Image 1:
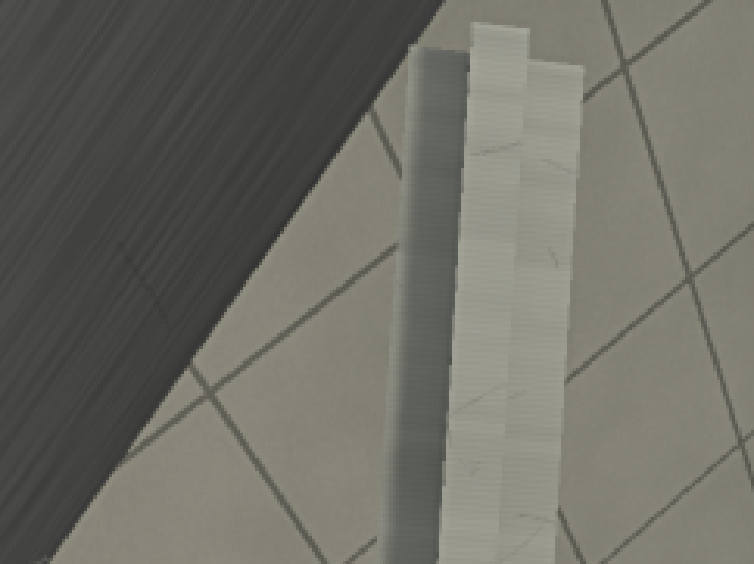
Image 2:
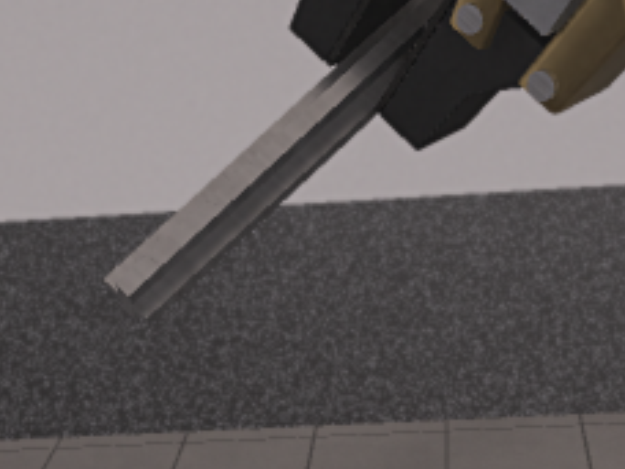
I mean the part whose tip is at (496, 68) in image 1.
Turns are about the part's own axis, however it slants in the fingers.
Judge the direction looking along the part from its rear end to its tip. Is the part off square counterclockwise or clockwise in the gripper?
clockwise
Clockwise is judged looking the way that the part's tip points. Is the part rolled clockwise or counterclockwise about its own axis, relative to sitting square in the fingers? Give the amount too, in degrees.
clockwise, 5.1 deg
